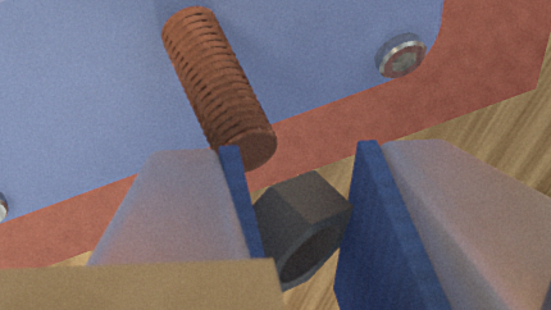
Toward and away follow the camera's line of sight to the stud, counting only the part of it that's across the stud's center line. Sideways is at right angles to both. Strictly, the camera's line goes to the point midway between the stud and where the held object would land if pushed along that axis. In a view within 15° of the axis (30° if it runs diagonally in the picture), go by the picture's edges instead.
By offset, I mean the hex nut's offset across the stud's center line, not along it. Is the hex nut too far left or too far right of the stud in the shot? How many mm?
Left, 0.6 mm
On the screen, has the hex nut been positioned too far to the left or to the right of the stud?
It has been positioned too far to the left.
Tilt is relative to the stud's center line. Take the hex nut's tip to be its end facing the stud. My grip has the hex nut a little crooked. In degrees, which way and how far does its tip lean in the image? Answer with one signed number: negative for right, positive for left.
18°
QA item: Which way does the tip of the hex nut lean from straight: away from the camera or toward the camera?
The tip leans 9° toward the camera.
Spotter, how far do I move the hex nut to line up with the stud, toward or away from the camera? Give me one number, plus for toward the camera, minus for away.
+1.5 mm
